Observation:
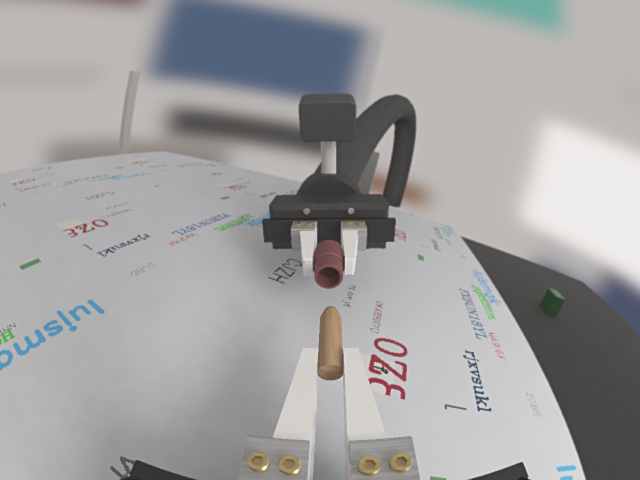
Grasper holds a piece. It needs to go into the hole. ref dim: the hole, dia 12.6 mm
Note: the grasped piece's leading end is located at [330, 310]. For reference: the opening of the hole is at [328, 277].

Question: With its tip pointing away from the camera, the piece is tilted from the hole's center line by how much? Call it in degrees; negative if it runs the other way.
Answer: 0.0

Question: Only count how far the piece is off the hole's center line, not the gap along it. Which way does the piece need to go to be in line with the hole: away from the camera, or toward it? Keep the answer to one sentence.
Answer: It needs to go toward the camera.

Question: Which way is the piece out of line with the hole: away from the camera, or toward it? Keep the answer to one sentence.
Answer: It is out of line away from the camera.

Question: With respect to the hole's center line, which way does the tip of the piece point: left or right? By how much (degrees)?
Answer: 0.0 deg

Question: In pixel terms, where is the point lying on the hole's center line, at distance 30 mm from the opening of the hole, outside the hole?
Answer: [328, 311]

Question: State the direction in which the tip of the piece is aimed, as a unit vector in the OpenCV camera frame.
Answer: [0.03, -0.40, 0.92]

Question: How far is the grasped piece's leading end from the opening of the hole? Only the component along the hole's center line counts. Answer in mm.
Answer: 26.5 mm

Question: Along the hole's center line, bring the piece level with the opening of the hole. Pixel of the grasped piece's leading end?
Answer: [330, 281]
